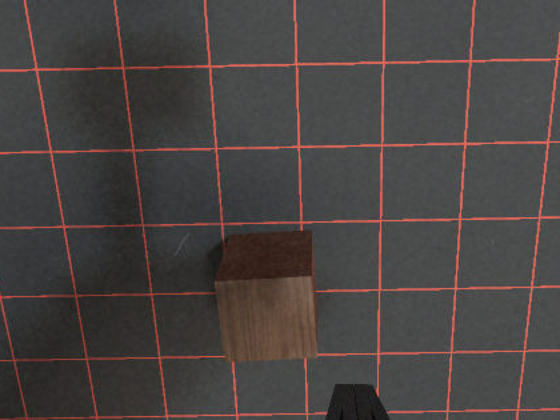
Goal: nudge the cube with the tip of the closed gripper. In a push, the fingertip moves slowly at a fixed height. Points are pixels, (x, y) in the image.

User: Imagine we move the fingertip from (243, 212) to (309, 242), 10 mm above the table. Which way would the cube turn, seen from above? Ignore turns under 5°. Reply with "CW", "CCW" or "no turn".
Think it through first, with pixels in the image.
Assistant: In the image, it goes mostly right.
The center of mass is at (271, 292). Projected to the push's height, it's at (272, 279).
The push's line passes above the center of mass.
Pushing right, above the center of mass, turns it clockwise.
Answer: CW
